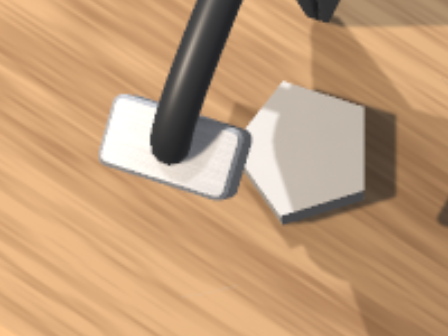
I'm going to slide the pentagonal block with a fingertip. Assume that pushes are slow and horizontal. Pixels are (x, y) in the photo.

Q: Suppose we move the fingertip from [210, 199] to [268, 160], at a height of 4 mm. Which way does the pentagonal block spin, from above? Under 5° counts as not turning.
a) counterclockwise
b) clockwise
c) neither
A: b
